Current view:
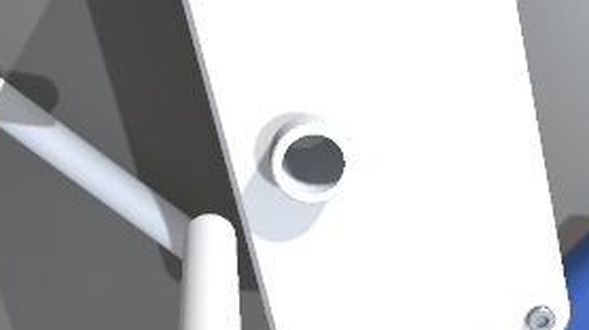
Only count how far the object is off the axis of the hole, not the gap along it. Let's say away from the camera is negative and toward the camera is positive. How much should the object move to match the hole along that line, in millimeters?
+5.0 mm
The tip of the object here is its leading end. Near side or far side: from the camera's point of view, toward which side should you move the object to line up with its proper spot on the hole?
Near side
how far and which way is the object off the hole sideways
17.7 mm left
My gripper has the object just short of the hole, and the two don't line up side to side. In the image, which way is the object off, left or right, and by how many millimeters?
Left, 17.7 mm
